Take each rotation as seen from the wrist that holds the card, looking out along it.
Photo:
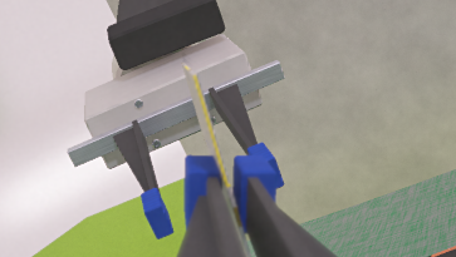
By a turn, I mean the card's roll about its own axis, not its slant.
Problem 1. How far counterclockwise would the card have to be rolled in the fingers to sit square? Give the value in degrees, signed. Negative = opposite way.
-18
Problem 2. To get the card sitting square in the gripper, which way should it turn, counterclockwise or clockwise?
clockwise
